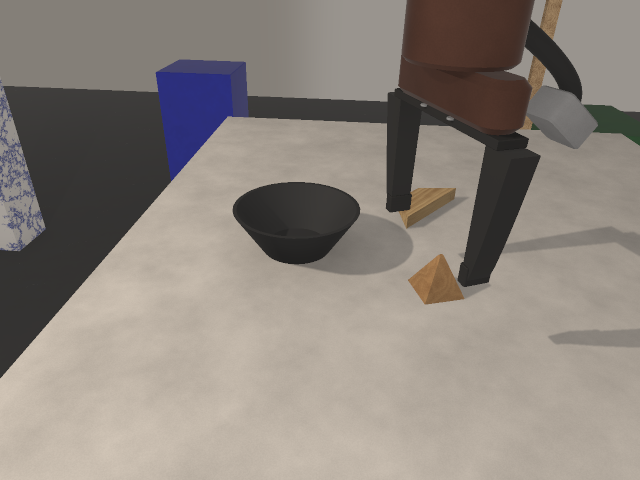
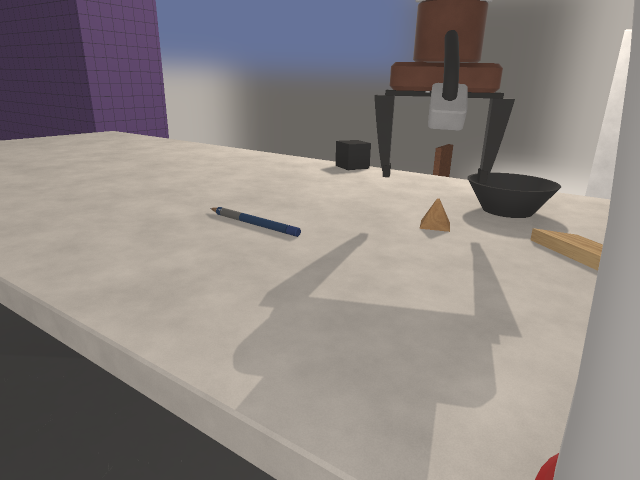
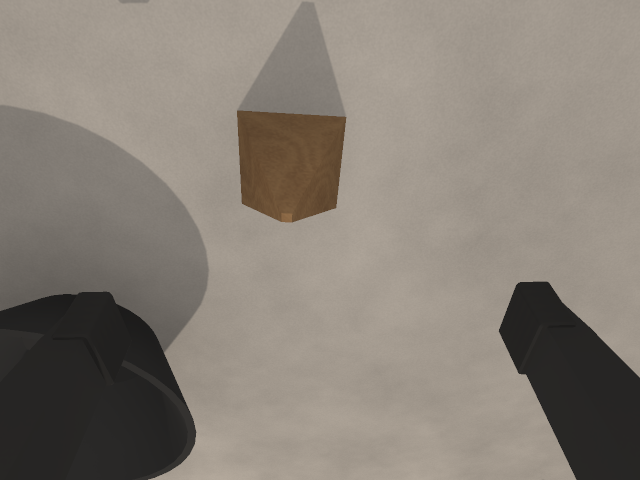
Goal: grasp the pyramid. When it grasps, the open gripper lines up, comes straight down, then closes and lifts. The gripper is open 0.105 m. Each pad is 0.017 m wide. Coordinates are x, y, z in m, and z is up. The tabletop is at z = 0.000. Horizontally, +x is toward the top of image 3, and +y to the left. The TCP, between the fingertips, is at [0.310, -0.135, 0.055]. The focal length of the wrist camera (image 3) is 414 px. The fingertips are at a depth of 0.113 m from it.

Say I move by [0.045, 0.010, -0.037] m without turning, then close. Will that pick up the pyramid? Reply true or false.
false
